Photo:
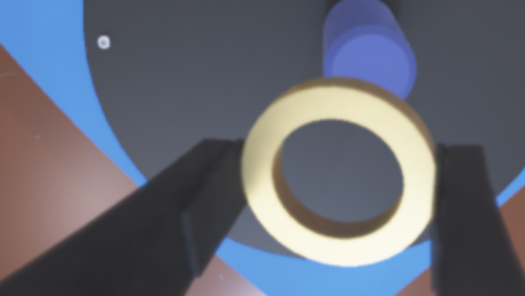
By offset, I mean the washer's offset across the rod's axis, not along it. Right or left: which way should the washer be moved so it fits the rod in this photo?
right

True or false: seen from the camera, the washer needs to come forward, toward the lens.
True

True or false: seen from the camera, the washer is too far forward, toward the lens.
False

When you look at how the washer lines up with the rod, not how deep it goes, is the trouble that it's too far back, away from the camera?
Yes

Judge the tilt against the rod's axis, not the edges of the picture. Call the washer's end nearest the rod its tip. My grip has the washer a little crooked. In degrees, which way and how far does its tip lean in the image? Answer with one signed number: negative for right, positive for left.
-11.7°

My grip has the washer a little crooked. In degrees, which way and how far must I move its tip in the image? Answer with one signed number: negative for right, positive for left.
11.7°
